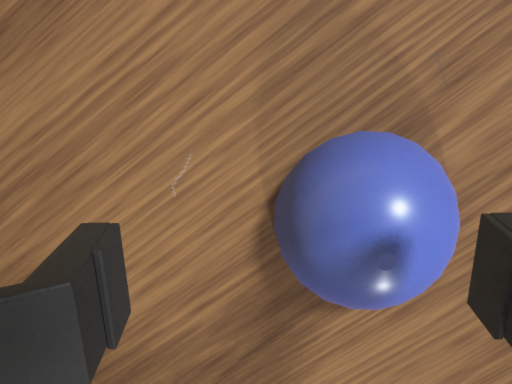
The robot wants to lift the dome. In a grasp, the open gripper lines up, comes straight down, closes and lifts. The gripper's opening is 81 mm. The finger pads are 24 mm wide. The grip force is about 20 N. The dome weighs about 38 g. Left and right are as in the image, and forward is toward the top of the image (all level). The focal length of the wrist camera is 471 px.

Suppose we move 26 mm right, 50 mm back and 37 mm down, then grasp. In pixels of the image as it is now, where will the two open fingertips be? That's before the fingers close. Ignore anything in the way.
(240, 341) and (476, 335)

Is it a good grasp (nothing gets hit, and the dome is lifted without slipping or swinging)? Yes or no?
No
